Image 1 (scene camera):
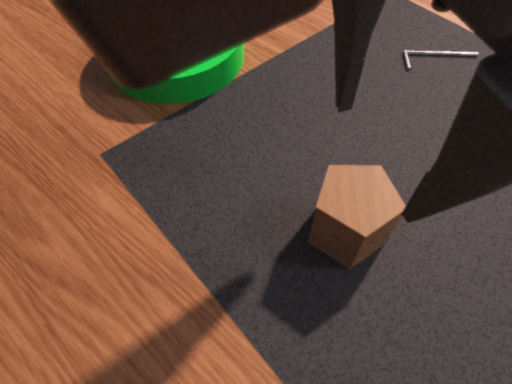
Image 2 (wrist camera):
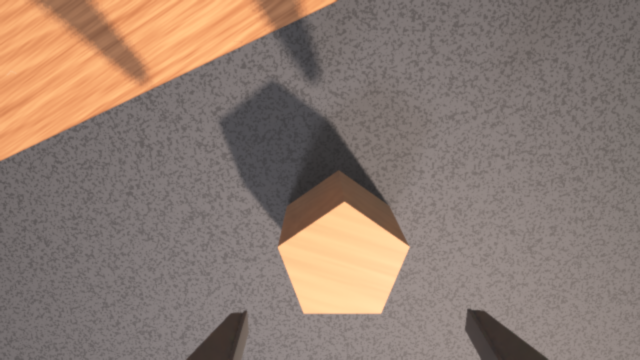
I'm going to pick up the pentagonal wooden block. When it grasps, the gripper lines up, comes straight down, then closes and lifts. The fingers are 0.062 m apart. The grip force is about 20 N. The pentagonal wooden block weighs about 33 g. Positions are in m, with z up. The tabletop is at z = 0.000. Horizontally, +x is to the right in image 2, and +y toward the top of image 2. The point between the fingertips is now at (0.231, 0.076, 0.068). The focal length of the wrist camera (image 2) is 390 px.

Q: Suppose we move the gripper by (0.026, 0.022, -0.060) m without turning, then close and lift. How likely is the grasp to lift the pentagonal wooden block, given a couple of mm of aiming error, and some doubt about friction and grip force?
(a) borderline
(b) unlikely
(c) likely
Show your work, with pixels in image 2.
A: Open fingertips: (332, 183) and (481, 182)
Their height above the table: 0.008 m
Way in: a finger hits the pentagonal wooden block at (333, 221).
Answer: b

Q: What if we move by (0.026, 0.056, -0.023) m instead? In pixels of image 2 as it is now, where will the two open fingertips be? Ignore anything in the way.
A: (337, 111) and (544, 109)

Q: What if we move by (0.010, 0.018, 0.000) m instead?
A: (280, 265) and (508, 262)

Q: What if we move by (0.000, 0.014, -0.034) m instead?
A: (262, 228) and (436, 226)

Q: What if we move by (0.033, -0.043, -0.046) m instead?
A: (350, 339) and (494, 338)

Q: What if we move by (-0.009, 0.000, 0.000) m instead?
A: (217, 321) and (435, 318)

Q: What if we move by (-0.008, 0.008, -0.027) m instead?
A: (237, 252) and (417, 251)
